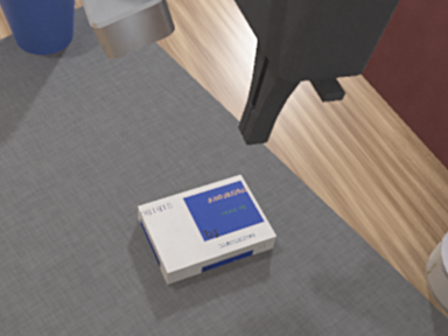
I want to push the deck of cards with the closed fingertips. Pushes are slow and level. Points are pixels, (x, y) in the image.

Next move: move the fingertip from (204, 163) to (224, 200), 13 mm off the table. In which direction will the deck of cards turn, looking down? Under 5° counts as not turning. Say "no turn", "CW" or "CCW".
CW

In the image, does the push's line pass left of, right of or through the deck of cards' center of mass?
Right of it

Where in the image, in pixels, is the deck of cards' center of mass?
(205, 227)

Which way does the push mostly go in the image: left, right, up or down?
down
